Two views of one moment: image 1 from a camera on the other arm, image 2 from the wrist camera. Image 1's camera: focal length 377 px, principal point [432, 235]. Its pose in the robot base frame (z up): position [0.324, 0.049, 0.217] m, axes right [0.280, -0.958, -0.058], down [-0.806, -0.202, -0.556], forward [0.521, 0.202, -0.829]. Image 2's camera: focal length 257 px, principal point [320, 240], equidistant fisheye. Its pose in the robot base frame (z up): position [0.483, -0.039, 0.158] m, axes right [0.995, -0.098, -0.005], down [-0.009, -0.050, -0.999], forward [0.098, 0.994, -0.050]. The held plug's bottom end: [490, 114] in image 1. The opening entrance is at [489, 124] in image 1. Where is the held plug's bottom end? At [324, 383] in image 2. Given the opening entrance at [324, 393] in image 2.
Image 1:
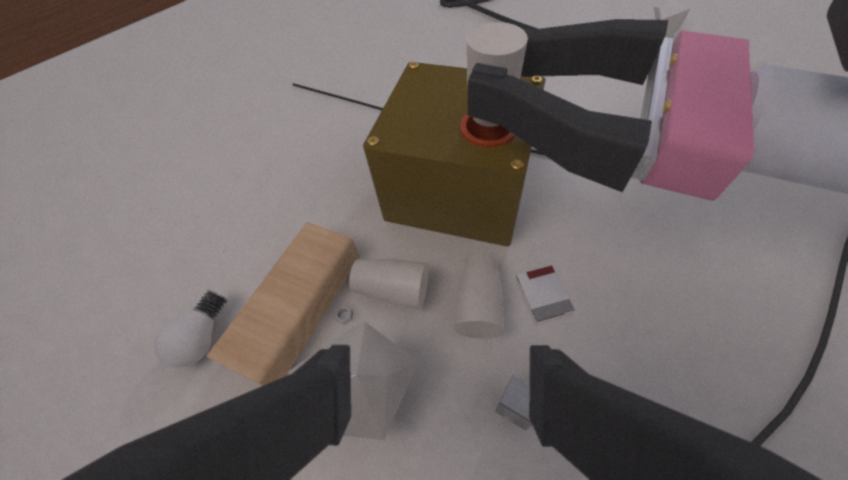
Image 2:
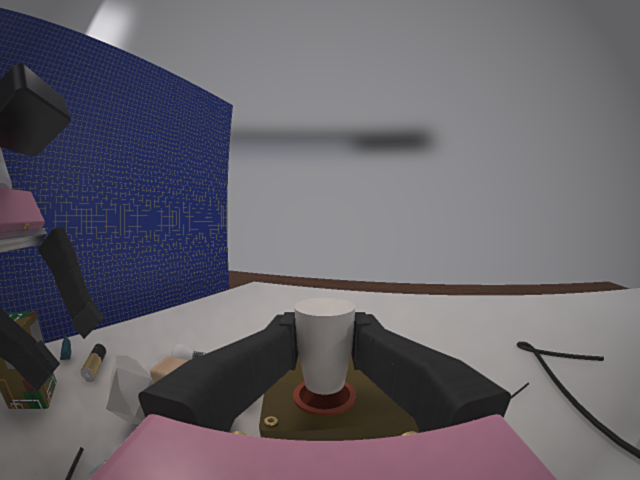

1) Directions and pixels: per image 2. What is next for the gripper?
It's lined up and straight, so push it straight in.
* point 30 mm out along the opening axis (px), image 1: [493, 76]
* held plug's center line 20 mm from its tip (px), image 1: [492, 82]
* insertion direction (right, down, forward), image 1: [0.06, 0.56, 0.83]
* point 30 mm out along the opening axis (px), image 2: [324, 344]
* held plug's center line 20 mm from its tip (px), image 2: [324, 350]
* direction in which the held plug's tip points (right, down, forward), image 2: [0.00, 1.00, 0.05]
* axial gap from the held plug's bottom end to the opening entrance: 7.0 mm
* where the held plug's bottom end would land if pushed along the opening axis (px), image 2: [324, 393]
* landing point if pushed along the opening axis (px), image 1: [489, 124]
